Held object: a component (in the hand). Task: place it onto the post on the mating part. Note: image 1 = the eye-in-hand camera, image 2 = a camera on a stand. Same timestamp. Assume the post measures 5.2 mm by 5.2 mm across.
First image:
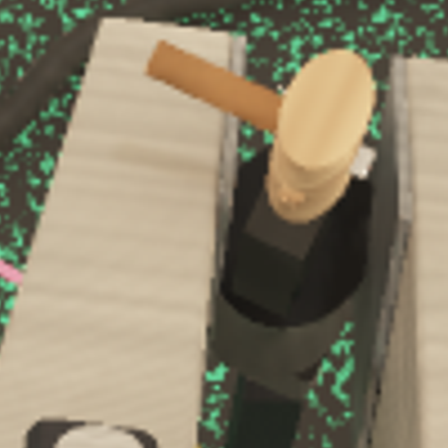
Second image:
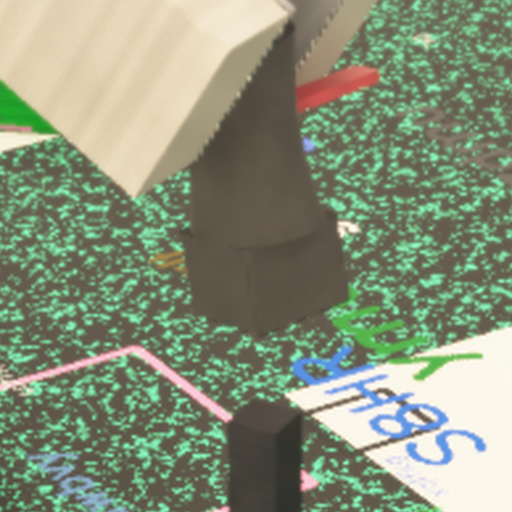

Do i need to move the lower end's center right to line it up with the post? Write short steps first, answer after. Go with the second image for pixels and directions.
Lower end at [272, 307], post at [264, 416]
Gap along the axis ≈ 11.3 mm
Pushed straight on, it lands at [273, 412]
Its miss has a component of 8.9 px right
Scale that way ≈ 10.55 px/mm
Offset = 8.9 / 10.55 = 0.8 mm
=> No
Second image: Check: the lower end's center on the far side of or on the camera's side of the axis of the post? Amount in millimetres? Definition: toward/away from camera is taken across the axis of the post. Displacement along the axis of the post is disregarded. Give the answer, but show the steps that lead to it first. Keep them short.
The second image: lower end at [272, 307], post at [264, 416]
The first image: lower end at [271, 315], post at [273, 371]
Let g be the gap along the axis, d the offset away from the second image's camera, and s the offset to the right in the second image
s ≈ 0.8 mm
In the second image it looks 10.3 mm out along the axis: 0.88 g + 0.48 d = 10.3
In the first image it looks 4.4 mm out along the axis: 0.38 g - 0.6 d + 0.71 s = 4.4
Solving: g = 11.3 mm, d = 0.8 mm
=> Far side, 0.8 mm
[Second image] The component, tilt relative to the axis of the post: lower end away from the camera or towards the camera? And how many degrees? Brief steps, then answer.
If it were straight, the component would be seen about 63° from end-on
It's seen about 69° from end-on
Its top leans 69 - 63 = 6° away from the camera, so its lower end points towards the camera
=> Towards, 6 degrees
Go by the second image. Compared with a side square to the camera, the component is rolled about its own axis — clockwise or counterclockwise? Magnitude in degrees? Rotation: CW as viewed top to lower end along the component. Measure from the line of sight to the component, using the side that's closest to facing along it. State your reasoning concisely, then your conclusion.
Across its lower end, its midline runs from [225, 327] to [318, 288]
Square to the camera, that would run from [214, 317] to [330, 297]
So it's rolled about 33° counterclockwise
=> Counterclockwise, 33 degrees
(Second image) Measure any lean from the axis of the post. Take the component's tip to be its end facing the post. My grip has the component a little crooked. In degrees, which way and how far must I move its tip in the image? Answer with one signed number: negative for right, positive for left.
8°
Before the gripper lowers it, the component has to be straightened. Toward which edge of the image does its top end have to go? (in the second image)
Right
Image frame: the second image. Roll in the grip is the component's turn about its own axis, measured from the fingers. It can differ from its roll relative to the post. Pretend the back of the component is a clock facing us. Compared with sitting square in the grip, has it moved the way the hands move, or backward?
It has moved the way the hands move, 19°.
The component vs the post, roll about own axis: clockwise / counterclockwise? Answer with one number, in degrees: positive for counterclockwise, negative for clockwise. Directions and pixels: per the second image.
-24
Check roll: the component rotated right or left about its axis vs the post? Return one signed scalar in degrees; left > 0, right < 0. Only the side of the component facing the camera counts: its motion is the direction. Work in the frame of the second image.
24
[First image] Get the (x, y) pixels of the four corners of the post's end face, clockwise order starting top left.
[244, 341], [303, 344], [303, 401], [242, 399]
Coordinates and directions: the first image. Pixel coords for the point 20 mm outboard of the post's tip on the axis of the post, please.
[294, 276]
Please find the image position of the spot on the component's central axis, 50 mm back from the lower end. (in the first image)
[318, 140]
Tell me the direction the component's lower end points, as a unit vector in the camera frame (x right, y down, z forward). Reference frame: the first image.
[-0.08, 0.41, 0.91]
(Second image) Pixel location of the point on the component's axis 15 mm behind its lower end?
[246, 159]
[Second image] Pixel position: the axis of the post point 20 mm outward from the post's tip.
[262, 228]
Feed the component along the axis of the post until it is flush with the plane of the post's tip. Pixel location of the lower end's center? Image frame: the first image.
[260, 367]
